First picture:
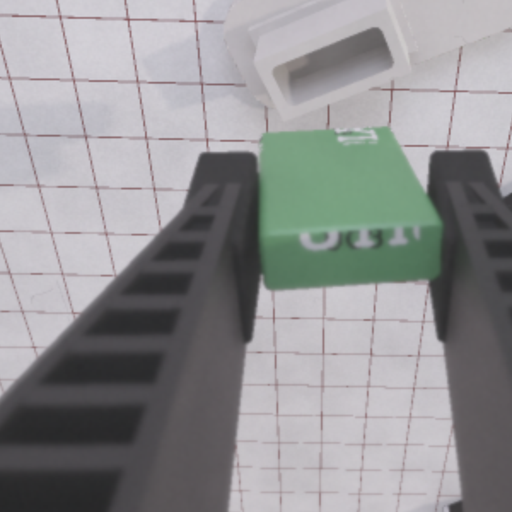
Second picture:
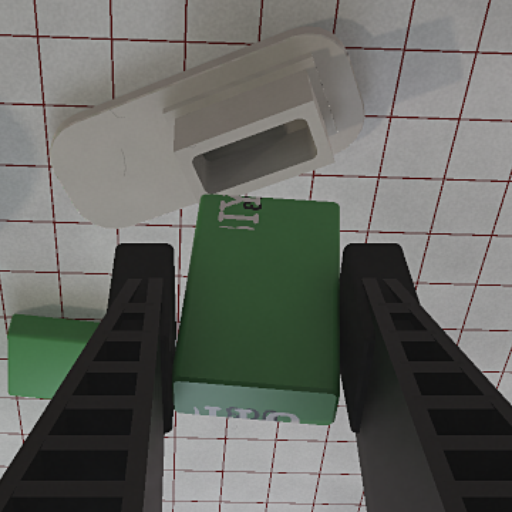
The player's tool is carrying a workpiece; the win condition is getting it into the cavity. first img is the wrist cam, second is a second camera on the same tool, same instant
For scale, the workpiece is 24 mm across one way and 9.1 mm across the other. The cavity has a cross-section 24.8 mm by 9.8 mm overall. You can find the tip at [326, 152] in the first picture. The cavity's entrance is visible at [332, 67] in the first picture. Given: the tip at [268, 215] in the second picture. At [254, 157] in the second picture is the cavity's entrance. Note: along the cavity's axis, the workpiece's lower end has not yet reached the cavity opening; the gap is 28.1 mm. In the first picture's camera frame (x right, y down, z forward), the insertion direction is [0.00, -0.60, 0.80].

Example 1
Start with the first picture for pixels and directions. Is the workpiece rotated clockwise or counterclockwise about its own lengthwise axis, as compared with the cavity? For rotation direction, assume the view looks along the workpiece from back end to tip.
Clockwise
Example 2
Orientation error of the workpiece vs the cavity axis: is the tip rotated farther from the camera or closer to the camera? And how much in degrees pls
10.1 degrees farther
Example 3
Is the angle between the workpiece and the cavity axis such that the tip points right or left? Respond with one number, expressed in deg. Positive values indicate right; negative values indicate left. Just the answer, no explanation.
-5.9
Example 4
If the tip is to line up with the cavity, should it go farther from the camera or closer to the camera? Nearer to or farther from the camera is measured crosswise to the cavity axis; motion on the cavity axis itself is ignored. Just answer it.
Closer
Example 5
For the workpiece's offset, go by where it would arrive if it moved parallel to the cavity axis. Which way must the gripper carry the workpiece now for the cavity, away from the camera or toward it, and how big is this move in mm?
Toward the camera, 4.2 mm.
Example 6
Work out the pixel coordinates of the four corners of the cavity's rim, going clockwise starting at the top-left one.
[269, 68], [379, 24], [396, 66], [289, 108]
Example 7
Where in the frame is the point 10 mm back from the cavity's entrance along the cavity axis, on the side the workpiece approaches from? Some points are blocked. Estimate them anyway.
[332, 88]
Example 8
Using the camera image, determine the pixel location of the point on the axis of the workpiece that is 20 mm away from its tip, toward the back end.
[337, 196]
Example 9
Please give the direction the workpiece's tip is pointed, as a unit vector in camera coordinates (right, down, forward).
[-0.11, -0.45, 0.88]
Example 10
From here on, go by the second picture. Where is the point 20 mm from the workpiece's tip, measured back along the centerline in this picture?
[261, 300]
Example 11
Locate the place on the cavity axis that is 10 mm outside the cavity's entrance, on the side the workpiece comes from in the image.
[257, 182]
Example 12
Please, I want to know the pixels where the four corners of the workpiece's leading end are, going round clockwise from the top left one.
[203, 193], [337, 202], [332, 236], [203, 227]
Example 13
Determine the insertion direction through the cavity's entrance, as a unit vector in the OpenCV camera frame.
[0.00, -0.64, 0.77]
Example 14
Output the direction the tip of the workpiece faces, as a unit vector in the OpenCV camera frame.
[0.11, -0.75, 0.65]
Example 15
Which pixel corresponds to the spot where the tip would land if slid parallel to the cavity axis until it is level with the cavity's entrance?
[259, 139]
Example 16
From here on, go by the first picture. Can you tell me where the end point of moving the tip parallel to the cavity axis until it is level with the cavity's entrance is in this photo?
[329, 86]
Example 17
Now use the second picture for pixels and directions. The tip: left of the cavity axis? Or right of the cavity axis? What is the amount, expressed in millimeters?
1.4 mm right
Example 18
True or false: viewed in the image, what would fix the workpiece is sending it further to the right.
False
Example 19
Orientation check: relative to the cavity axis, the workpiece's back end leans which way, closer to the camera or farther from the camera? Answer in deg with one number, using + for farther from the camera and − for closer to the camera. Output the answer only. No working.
+8.8
